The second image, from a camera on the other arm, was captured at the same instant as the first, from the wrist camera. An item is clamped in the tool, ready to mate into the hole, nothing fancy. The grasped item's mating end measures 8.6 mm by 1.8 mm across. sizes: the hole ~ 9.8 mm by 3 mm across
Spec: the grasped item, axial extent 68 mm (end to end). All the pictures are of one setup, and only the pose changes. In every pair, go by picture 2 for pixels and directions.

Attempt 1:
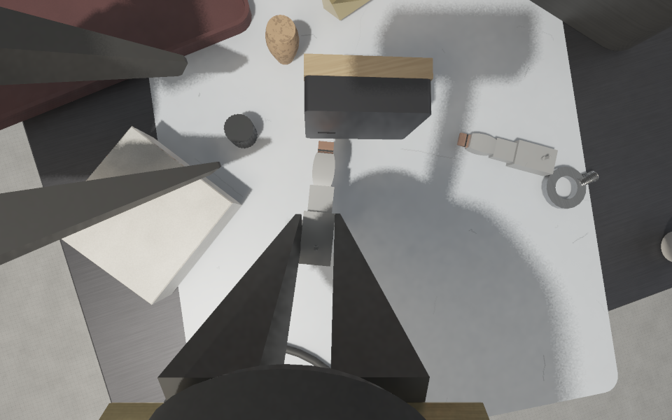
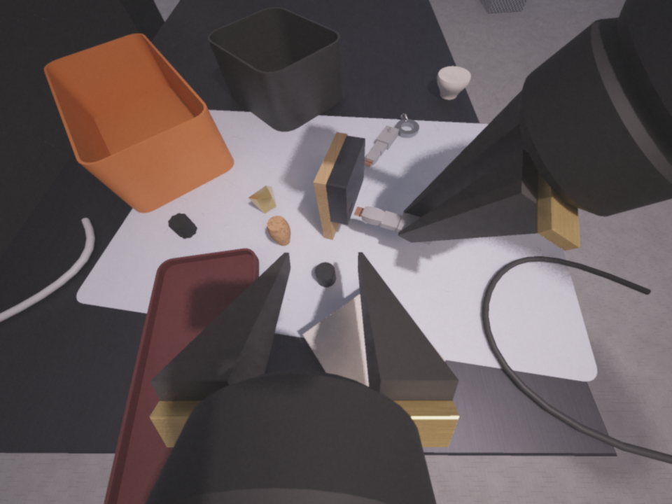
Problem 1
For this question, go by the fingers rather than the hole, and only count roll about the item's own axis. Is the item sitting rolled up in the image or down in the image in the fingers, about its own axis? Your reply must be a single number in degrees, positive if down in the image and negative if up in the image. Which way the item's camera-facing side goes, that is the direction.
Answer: -2

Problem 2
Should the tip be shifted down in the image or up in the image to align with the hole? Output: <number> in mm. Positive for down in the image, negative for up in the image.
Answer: -2.0

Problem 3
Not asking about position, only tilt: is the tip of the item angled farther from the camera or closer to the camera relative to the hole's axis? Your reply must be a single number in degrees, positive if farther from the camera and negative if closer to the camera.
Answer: +4
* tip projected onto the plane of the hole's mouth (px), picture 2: (350, 209)

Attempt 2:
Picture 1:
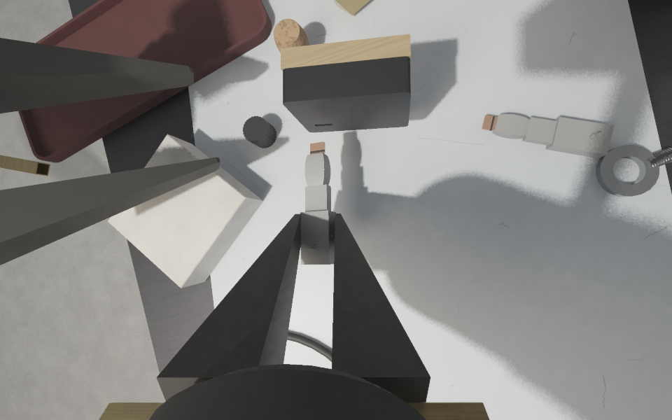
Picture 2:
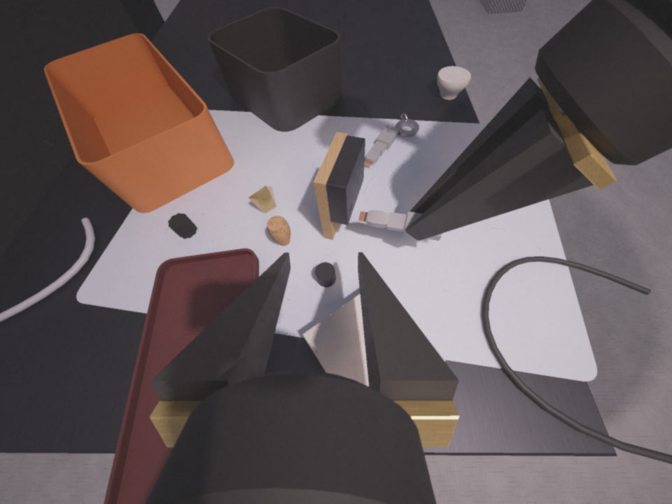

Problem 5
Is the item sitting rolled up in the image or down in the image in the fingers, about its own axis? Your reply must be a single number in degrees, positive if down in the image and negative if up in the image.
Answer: +23

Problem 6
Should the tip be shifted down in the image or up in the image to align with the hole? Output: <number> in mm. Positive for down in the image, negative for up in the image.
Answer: -5.7

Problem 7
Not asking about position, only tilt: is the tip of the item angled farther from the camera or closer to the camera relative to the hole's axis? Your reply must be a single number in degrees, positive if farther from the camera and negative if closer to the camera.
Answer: +2
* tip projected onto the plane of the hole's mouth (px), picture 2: (349, 213)

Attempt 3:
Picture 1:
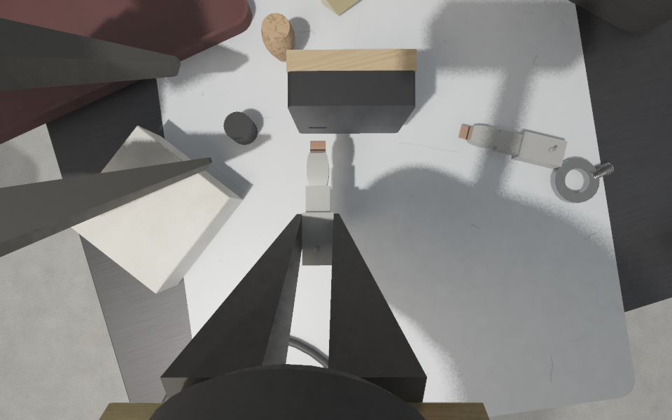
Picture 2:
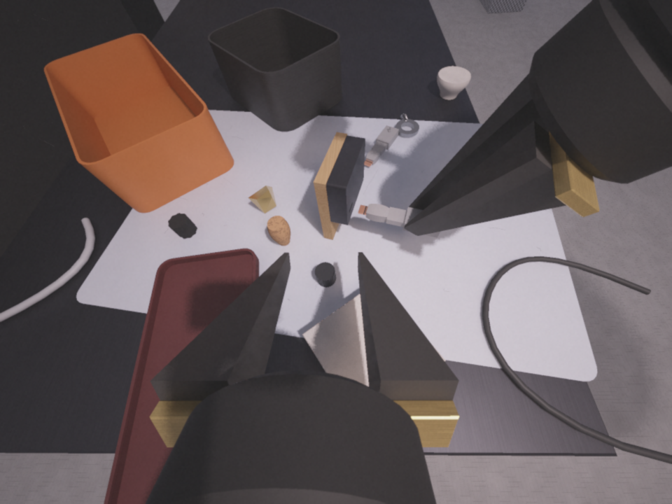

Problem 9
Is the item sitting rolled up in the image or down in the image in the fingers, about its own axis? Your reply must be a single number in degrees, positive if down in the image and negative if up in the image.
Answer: 0

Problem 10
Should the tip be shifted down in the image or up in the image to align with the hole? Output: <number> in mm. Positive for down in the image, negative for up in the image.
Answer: 0.0

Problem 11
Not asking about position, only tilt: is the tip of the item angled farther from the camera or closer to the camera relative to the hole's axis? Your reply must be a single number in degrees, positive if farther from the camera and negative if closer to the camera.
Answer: 0
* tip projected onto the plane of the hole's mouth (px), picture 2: (350, 207)
